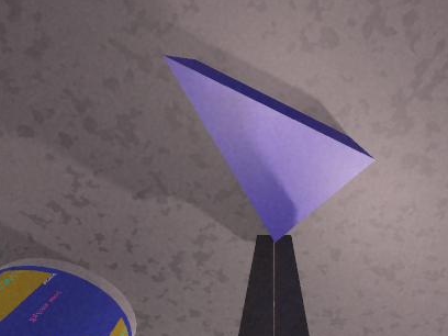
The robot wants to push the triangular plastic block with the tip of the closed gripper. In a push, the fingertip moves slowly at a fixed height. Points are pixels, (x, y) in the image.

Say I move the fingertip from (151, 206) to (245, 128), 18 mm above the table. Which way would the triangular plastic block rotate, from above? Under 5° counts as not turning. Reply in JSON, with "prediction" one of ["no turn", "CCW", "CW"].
{"prediction": "CW"}
